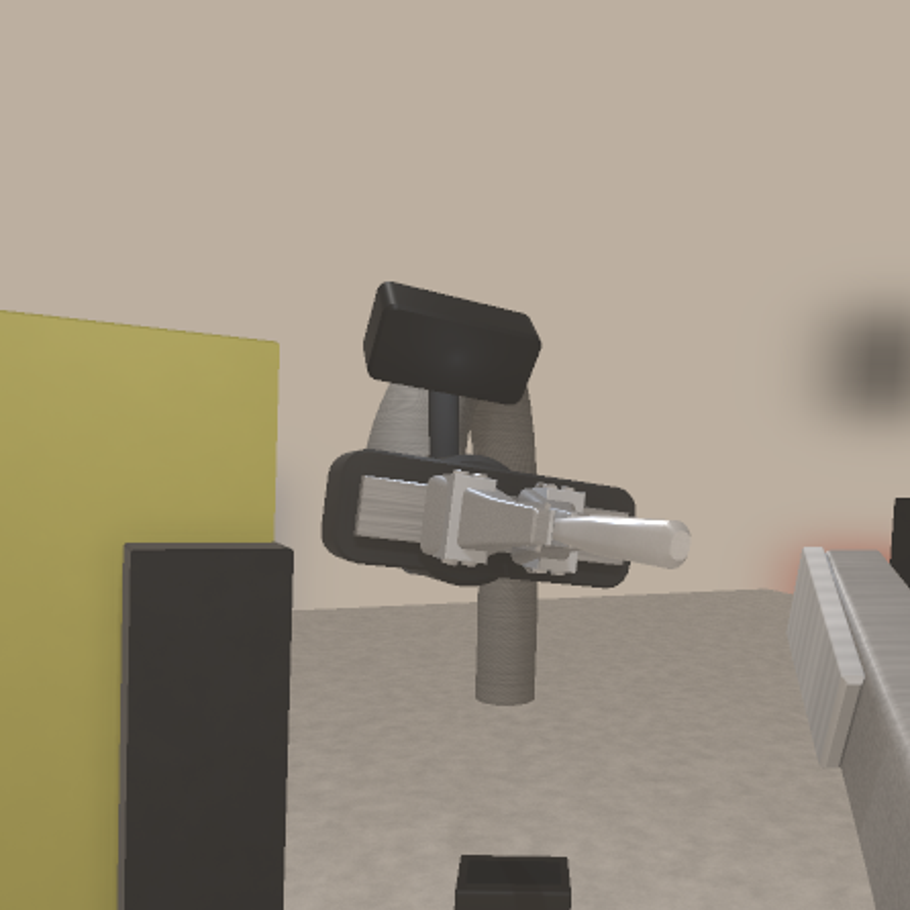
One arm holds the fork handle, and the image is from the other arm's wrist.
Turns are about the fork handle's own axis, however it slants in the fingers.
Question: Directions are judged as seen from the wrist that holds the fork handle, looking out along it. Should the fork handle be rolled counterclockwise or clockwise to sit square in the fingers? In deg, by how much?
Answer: 5° clockwise
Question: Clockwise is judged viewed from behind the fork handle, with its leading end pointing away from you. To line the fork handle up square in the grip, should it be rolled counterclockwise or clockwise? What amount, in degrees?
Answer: 5° clockwise
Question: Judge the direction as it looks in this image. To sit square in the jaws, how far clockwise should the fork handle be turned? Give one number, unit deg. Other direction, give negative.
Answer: -5
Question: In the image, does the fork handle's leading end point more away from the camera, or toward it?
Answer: toward
